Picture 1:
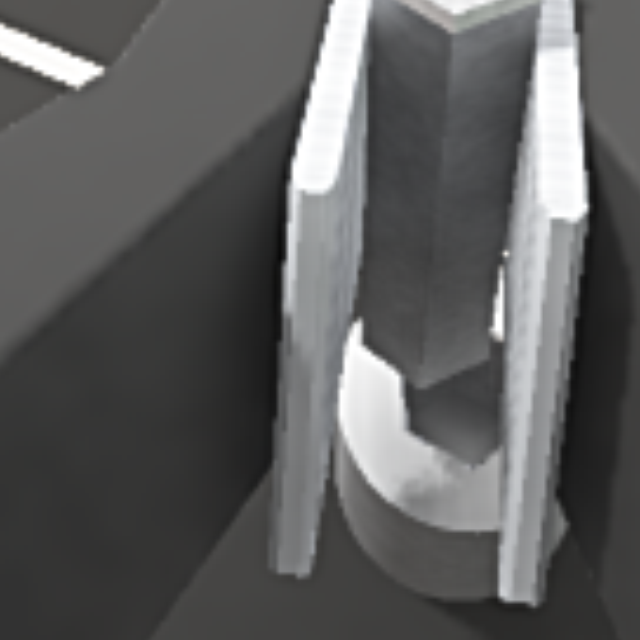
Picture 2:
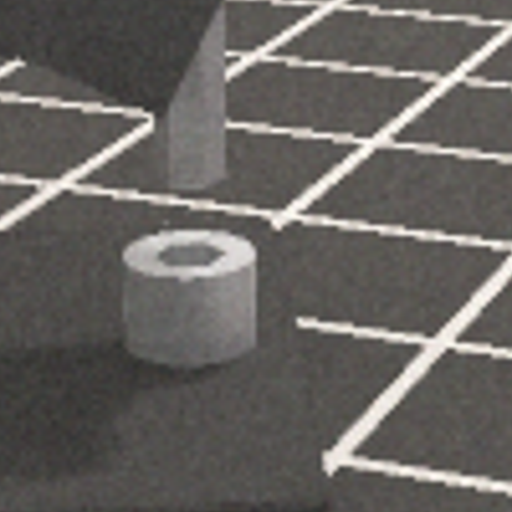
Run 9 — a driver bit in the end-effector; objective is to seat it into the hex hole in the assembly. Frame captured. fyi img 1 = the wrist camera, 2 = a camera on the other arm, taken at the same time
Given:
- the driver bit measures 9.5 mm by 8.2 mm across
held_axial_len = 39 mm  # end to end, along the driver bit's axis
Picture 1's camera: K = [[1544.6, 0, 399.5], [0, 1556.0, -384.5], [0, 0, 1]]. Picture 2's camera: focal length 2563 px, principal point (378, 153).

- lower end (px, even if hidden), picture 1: (426, 318)
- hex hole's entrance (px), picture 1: (466, 389)
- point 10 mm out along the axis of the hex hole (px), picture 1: (476, 320)
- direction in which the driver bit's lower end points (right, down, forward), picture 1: [-0.03, 0.76, 0.65]
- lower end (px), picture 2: (191, 180)
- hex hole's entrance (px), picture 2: (189, 253)
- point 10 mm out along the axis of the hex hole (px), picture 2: (187, 183)
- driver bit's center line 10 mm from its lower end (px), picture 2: (189, 108)
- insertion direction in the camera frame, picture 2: [0.00, 0.95, 0.32]
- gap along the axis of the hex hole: 9.3 mm
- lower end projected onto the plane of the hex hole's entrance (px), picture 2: (192, 245)
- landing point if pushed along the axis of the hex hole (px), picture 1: (420, 382)

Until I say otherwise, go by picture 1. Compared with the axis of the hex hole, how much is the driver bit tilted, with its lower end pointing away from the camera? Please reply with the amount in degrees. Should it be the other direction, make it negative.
0

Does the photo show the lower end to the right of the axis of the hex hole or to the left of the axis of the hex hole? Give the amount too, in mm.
3.2 mm left

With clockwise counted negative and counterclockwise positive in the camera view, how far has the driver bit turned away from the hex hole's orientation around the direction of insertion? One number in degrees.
-9°

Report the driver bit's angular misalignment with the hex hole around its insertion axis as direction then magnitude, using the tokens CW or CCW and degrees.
CW 9
